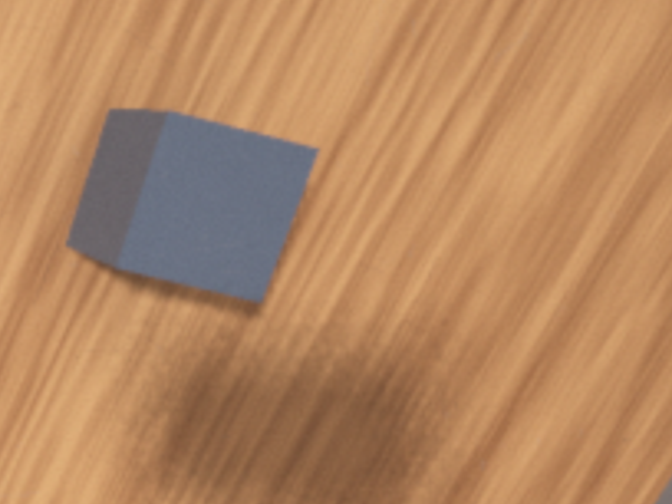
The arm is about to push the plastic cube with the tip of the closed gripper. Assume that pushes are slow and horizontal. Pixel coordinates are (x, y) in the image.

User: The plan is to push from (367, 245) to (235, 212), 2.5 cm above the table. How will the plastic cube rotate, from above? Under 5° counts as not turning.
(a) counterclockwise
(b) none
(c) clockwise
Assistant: b
